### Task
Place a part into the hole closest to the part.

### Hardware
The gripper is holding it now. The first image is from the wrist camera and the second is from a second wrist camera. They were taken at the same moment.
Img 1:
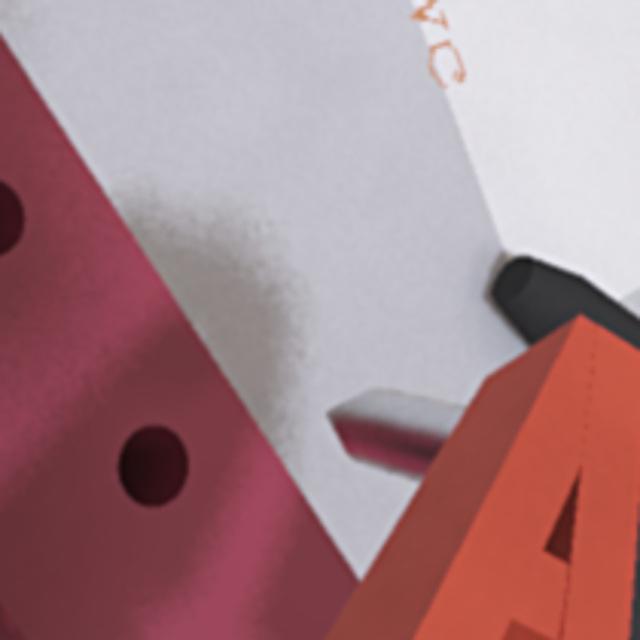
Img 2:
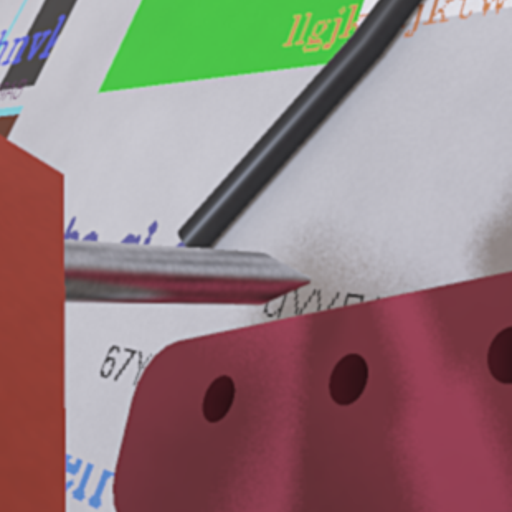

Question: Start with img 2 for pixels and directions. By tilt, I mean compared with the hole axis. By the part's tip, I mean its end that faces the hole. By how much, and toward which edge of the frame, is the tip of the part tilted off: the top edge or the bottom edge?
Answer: 18° toward the top edge
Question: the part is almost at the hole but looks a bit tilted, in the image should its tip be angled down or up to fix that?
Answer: its tip should be angled down.
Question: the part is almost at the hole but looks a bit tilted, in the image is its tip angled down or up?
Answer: its tip is angled up.
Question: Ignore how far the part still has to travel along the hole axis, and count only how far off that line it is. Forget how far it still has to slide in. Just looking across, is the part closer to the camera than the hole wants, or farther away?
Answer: farther away
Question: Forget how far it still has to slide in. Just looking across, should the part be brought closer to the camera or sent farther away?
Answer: closer
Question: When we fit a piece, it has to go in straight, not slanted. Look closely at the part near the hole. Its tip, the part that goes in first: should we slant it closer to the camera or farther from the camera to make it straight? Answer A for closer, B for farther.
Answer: A
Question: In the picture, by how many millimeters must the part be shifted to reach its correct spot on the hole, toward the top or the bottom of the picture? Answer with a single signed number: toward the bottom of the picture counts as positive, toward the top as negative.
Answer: +6.2 mm
